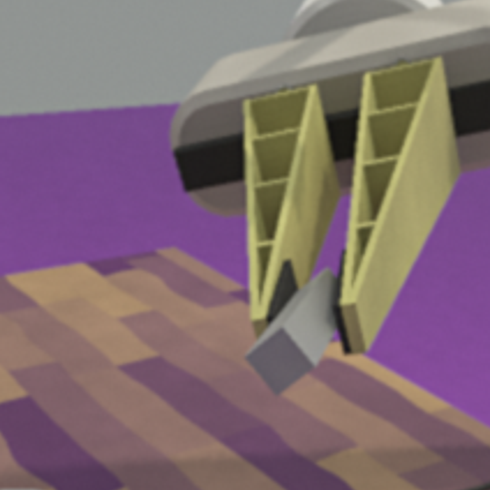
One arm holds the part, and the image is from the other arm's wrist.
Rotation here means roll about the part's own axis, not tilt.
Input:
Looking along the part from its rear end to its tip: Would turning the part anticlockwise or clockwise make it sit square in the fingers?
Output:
anticlockwise

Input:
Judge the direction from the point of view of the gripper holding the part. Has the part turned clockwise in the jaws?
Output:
yes

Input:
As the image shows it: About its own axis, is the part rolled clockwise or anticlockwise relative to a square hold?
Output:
anticlockwise

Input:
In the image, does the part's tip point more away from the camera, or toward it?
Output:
toward

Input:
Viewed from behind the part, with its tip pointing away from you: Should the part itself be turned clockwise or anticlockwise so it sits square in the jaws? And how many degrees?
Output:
anticlockwise, 29 degrees
